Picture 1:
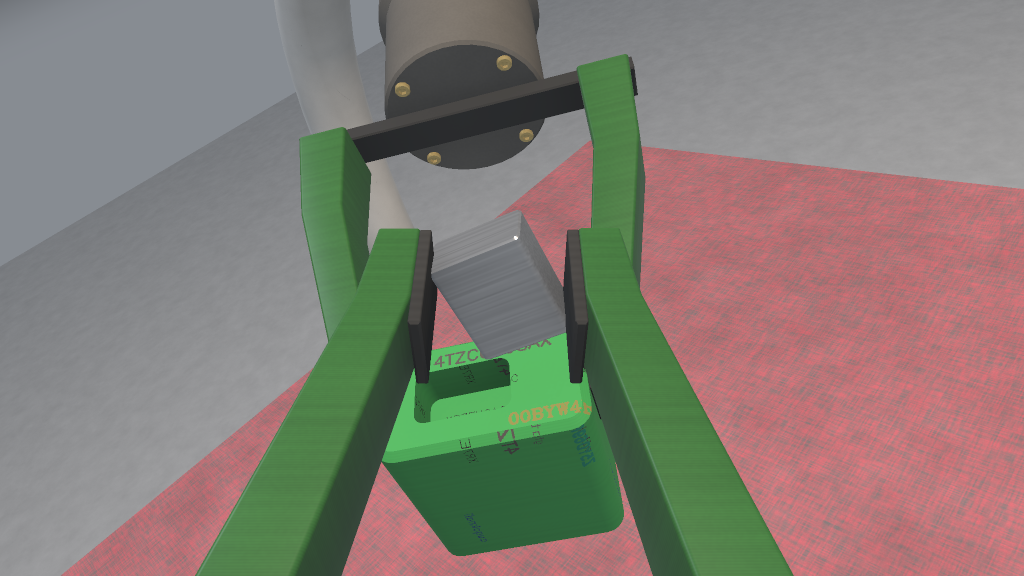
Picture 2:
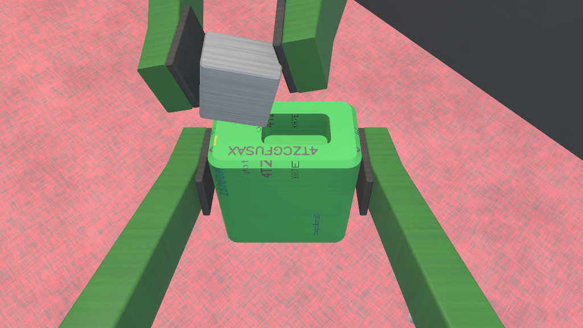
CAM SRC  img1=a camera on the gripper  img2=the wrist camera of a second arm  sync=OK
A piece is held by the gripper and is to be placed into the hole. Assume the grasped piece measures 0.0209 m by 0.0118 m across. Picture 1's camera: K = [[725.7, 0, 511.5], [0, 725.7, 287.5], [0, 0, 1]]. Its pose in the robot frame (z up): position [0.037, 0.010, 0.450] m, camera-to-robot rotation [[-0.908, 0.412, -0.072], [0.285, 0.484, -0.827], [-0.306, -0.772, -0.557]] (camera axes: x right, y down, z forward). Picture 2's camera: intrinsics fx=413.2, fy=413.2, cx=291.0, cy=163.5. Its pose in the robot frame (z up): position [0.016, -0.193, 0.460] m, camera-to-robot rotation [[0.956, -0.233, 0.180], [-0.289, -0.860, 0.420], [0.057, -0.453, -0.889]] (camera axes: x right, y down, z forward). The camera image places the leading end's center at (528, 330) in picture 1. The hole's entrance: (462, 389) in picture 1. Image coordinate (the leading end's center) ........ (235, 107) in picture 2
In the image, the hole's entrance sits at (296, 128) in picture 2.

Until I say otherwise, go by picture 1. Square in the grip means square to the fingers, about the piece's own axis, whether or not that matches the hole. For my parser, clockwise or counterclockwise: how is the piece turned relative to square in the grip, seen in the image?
clockwise
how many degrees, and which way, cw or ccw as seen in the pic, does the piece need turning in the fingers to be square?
3.0° ccw
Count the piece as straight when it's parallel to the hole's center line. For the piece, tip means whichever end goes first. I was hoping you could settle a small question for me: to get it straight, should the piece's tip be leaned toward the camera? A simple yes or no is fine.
No
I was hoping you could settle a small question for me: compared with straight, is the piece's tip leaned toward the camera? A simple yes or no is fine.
Yes
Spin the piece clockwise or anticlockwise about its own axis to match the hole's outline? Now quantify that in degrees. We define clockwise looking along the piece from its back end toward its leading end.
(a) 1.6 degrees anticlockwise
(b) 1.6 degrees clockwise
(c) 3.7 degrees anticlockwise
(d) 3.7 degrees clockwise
a
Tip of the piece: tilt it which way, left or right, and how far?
7.8° to the left
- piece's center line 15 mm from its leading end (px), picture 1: (497, 279)
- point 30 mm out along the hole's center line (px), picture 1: (419, 307)
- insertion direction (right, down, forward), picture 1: [0.25, 0.66, 0.71]
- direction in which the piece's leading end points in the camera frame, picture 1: [0.44, 0.74, 0.50]
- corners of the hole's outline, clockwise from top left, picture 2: (262, 113), (329, 113), (331, 144), (260, 144)
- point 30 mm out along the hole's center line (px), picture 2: (297, 57)
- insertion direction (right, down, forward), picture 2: [0.00, 0.61, 0.79]
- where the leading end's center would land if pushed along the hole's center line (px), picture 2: (239, 134)
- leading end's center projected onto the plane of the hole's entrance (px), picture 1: (541, 364)
